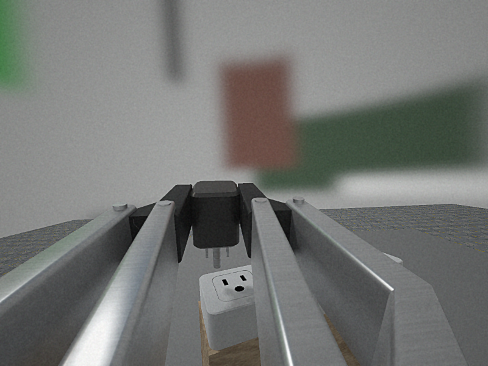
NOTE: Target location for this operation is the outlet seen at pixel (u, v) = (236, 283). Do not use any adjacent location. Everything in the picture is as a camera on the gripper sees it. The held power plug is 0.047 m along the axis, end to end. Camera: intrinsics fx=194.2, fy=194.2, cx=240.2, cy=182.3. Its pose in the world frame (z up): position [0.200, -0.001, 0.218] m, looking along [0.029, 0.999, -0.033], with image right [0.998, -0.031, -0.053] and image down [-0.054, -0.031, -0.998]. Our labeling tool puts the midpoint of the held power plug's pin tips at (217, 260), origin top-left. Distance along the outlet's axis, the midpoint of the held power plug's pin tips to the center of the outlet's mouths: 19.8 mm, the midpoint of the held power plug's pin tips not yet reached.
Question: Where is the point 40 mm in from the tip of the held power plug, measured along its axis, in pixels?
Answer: (215, 197)
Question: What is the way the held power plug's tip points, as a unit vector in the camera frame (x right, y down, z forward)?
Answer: [-0.01, 0.97, 0.26]
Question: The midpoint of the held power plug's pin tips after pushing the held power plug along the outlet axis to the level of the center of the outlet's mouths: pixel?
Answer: (219, 292)
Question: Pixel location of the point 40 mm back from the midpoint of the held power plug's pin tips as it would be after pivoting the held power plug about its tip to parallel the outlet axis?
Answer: (213, 194)
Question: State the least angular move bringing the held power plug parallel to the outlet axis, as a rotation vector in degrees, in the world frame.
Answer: [-13, -3, 0]
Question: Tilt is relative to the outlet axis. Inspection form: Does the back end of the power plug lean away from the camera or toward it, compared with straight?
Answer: The back end leans 13.6° toward the camera.
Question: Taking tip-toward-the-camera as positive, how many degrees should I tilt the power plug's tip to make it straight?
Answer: 13.6 degrees
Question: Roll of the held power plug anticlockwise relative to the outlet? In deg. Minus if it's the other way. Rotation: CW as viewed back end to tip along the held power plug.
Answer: -12.7
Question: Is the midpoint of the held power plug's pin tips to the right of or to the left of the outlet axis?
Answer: Left
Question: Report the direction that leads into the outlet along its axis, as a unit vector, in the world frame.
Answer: [0.00, 0.00, -1.00]
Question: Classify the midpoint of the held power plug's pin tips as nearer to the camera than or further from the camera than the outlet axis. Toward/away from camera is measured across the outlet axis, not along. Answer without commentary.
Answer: Nearer
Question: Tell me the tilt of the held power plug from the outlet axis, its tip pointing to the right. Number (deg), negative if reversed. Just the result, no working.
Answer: -2.1
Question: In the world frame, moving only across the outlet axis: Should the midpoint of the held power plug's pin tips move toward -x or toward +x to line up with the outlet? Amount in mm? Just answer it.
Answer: +x, 11 mm
